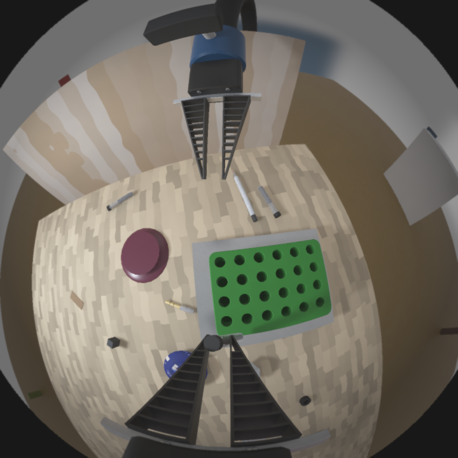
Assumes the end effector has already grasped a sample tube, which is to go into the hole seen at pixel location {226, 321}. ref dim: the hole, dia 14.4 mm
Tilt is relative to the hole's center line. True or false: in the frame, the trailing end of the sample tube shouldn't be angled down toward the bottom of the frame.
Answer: False
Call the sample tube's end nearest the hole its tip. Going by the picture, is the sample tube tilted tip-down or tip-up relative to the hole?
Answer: tip-down
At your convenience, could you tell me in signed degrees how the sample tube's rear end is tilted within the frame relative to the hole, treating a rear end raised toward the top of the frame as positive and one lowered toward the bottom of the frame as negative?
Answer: +11°
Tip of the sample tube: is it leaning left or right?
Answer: Right.
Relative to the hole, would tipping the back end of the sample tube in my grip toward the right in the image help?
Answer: Yes
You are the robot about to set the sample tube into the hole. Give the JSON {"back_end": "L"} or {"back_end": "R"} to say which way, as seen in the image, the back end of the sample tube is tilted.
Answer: {"back_end": "L"}
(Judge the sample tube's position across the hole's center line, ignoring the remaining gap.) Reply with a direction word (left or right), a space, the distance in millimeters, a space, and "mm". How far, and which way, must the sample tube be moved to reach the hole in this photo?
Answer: left 15.2 mm
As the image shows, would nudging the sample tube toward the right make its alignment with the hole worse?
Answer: Yes
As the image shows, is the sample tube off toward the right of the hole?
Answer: Yes
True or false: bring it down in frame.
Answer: False
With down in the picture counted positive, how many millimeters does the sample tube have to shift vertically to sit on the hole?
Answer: -18.1 mm
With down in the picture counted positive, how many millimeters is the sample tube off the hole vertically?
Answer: 18.1 mm
